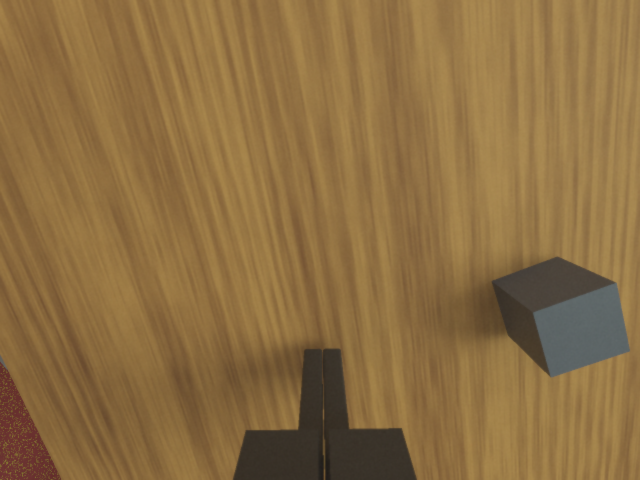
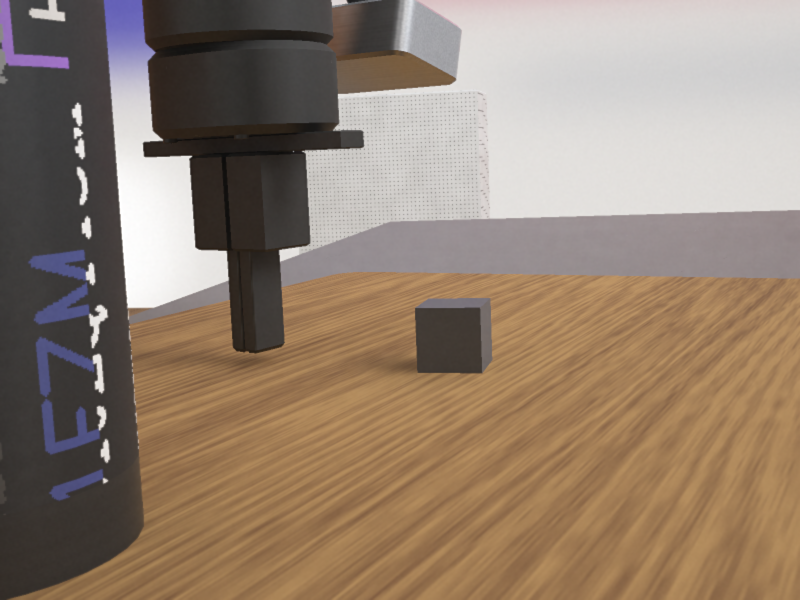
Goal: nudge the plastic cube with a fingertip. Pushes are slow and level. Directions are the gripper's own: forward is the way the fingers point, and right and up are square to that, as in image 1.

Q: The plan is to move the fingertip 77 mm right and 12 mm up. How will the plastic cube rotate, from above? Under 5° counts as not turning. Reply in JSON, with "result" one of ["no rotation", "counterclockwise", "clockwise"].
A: {"result": "counterclockwise"}

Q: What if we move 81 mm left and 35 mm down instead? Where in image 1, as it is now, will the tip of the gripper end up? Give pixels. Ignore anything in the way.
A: (104, 451)
